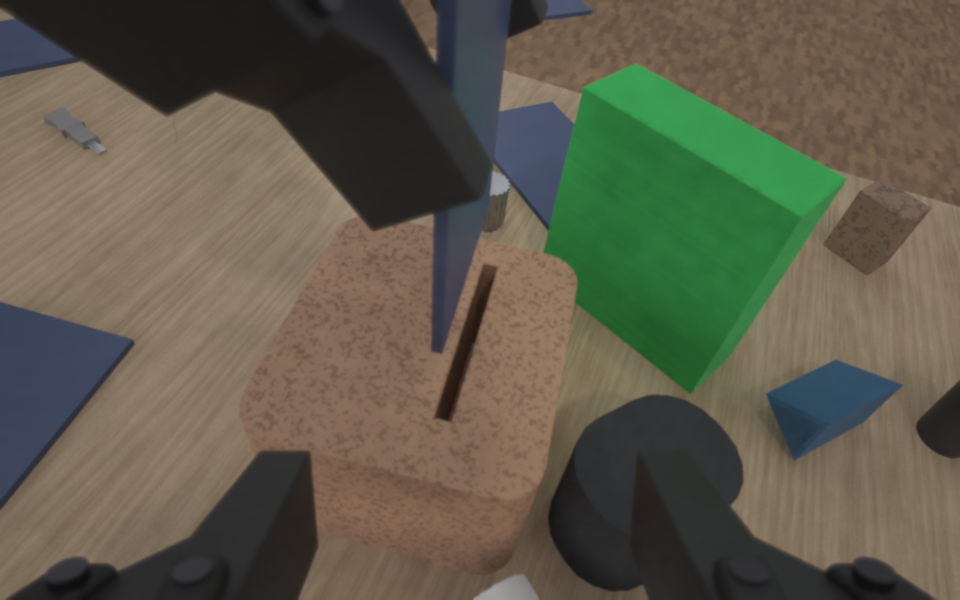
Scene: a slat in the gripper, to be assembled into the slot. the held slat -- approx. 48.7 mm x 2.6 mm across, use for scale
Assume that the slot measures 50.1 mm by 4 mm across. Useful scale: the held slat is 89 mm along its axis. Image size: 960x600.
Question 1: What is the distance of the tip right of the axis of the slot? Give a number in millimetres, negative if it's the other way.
-3.5

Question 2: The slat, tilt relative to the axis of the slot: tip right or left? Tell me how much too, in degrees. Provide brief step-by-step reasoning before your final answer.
Tip at [462, 273]
50 mm back along its center line: [475, 96]
If it were straight, that would be at [483, 88]
The difference has a component of 6.6 px left
At about 5.39 px/mm, that's 6.6 / 5.39 = 1.2 mm
Its rear end leans asin(1.2 / 50) = 1° that way, so its tip points right
Answer: 1° right

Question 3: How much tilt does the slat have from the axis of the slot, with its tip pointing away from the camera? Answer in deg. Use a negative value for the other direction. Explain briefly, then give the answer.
If it were straight, the slat would be seen about 44° from end-on
It's seen about 41° from end-on
Its rear end leans 44 - 41 = 3° closer to the camera, so its tip points farther from the camera
Answer: 3

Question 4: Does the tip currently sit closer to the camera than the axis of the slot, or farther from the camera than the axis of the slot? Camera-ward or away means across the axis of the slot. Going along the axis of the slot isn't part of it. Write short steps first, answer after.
Tip at [462, 273], slot at [469, 333]
Gap along the axis ≈ 8.6 mm
Pushed straight in, it lands at [459, 296]
Its miss has a component of 34.7 px farther from the camera
Scale that way ≈ 3.04 px/mm
Offset = 34.7 / 3.04 = 11.4 mm
Answer: Farther

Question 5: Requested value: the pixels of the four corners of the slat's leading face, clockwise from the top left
[479, 207], [488, 208], [442, 354], [431, 352]

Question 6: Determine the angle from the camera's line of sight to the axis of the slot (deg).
39

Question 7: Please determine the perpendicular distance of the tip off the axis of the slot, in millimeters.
11.9
